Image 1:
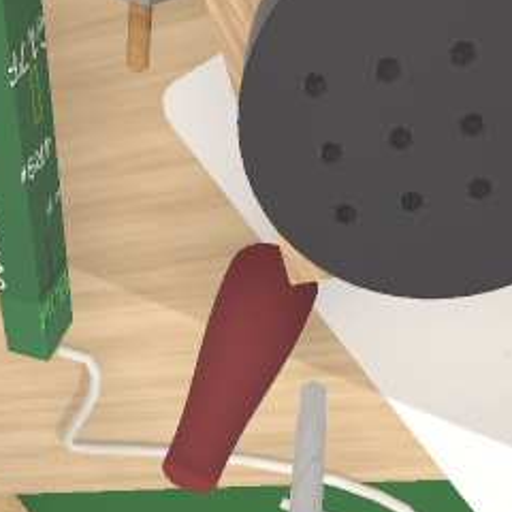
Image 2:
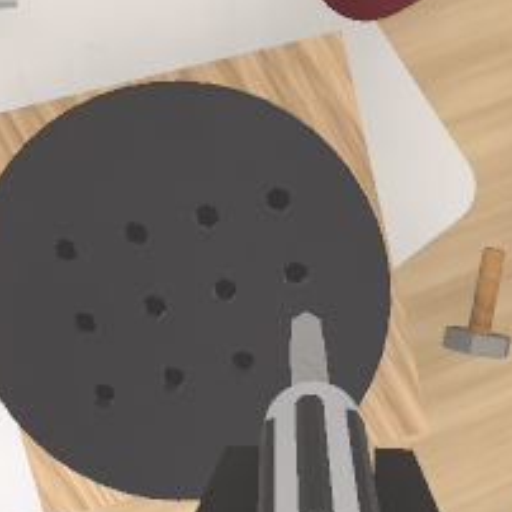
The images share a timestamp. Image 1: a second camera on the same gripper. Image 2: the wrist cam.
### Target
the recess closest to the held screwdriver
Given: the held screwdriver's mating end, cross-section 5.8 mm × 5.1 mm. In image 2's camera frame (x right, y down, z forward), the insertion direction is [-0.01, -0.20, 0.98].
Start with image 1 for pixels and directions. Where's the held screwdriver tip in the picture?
(313, 391)
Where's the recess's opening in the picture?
(330, 152)
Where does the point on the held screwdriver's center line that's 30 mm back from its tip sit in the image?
(307, 486)
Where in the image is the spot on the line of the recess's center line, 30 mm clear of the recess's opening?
(328, 219)
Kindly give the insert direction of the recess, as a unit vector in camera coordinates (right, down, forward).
[0.04, -0.74, 0.68]
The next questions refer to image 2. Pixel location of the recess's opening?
(295, 274)
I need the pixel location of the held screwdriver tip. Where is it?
(306, 326)
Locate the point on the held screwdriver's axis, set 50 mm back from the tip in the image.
(313, 437)
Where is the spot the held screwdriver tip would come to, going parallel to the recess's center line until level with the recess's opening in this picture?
(303, 261)
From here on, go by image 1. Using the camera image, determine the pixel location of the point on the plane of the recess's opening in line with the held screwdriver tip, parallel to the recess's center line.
(322, 164)
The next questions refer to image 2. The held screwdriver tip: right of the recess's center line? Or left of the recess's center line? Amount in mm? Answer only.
right, 2.0 mm
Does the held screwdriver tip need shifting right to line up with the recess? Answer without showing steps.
no
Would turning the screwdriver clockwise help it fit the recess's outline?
No.
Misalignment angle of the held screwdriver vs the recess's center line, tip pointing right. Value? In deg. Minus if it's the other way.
-1
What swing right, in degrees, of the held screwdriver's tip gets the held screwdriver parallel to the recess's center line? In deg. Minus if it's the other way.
1
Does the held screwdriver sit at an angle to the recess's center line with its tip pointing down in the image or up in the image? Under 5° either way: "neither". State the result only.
up
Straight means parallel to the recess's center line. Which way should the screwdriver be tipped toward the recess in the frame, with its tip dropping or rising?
dropping
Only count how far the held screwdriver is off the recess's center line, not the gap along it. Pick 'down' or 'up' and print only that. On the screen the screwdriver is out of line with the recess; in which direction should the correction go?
down
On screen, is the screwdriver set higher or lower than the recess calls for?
higher
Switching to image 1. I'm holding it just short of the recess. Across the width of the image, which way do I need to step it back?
To the right.
